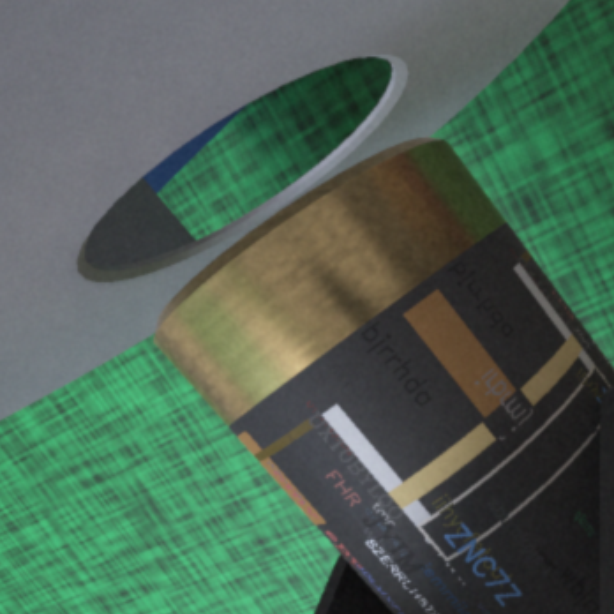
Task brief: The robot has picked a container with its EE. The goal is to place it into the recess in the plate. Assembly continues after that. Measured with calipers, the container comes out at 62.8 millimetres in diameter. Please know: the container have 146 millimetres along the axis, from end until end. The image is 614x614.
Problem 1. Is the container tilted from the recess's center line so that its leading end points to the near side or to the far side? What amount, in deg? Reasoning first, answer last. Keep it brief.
If it were straight, the container would be seen about 81° from end-on
It's seen about 81° from end-on
Its rear end leans 81 - 81 = 0°
Answer: 0°
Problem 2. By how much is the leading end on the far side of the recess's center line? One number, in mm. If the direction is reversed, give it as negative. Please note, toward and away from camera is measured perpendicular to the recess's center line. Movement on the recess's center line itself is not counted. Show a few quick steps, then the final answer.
Leading end at [305, 233], recess at [259, 173]
Gap along the axis ≈ 14.0 mm
Pushed straight in, it lands at [254, 170]
Its miss has a component of 5.1 px to the near side
Scale that way ≈ 1.5 px/mm
Offset = 5.1 / 1.5 = 3.4 mm
Answer: -3.4
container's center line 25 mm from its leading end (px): [391, 340]
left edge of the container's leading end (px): [165, 329]
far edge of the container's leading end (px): [319, 250]
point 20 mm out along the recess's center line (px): [329, 260]
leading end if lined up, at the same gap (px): [309, 234]
